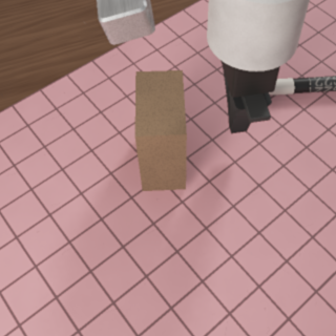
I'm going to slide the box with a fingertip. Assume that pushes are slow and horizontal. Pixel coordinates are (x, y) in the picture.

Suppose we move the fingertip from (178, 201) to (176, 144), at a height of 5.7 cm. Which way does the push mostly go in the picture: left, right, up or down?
up

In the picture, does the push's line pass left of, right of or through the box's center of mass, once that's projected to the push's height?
Right of it

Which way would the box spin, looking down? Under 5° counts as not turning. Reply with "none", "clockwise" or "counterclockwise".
counterclockwise
